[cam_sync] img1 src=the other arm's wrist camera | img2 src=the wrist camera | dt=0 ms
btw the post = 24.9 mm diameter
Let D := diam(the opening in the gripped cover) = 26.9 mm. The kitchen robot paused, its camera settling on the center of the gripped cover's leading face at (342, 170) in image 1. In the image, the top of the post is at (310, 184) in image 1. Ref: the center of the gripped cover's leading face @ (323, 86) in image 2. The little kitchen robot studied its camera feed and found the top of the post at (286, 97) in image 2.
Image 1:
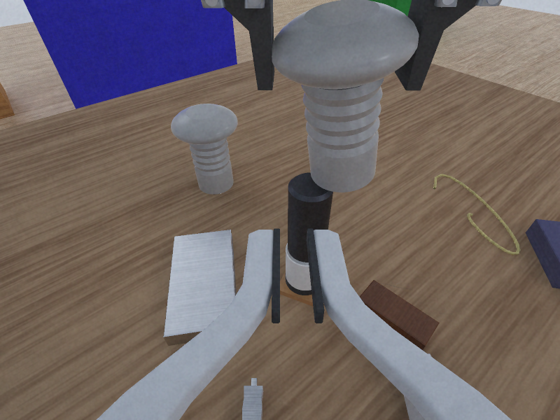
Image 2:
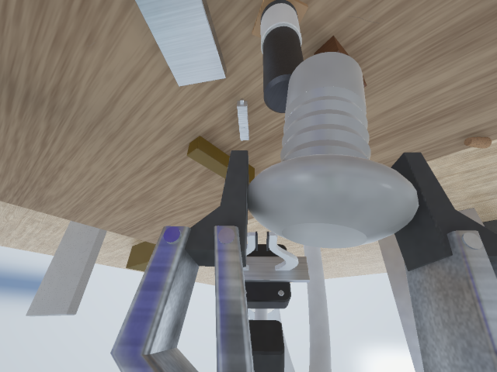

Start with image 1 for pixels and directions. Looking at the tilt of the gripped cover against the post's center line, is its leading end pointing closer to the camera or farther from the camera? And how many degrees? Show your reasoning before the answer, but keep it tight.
Leading end at (342, 170)
50 mm back along its center line: (341, 84)
If it were straight, that would be at (356, 80)
The difference has a component of 4.0 px closer to the camera
At about 0.9 px/mm, that's 4.0 / 0.9 = 4.4 mm
Its back end leans asin(4.4 / 50) = 5° that way, so its leading end points farther from the camera
Answer: Farther, 5°
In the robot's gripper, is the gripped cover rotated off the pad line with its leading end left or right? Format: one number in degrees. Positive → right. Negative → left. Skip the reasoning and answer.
8
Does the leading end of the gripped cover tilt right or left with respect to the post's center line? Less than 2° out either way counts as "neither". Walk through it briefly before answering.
Leading end at (342, 170)
50 mm back along its center line: (341, 84)
If it were straight, that would be at (356, 80)
The difference has a component of 14.1 px left
At about 2.28 px/mm, that's 14.1 / 2.28 = 6.2 mm
Its back end leans asin(6.2 / 50) = 7° that way, so its leading end points right
Answer: Right
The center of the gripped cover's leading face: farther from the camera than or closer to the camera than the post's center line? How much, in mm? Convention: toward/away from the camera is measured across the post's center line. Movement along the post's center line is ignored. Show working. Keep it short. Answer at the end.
Image 1: leading end at (342, 170), post at (310, 184)
Image 2: leading end at (323, 86), post at (286, 97)
Let g be the gap along the axis, d the offset away from image 1's camera, and s the offset to the right in image 1
s ≈ 16.2 mm
In image 1 it looks 8.8 mm out along the axis: 0.78 g + 0.63 d - 0.04 s = 8.8
In image 2 it looks -2.5 mm out along the axis: 0.61 g - 0.75 d + 0.27 s = -2.5
Solving: g = 2.8 mm, d = 11.5 mm
Answer: Farther, 11.5 mm
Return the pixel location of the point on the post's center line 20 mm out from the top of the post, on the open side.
(313, 153)
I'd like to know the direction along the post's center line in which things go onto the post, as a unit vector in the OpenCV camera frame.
[0.01, 0.72, 0.69]
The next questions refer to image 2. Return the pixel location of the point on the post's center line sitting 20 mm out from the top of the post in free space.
(288, 123)
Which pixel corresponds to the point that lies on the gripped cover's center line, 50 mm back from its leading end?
(322, 168)
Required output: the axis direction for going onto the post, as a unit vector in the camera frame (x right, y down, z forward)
[0.03, -0.85, 0.53]
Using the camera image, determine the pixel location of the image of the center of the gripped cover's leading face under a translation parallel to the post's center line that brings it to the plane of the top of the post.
(322, 82)
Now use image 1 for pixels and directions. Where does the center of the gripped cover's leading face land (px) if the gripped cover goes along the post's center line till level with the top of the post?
(341, 174)
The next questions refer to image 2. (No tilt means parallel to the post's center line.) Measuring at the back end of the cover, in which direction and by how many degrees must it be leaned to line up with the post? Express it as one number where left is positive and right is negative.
-9°
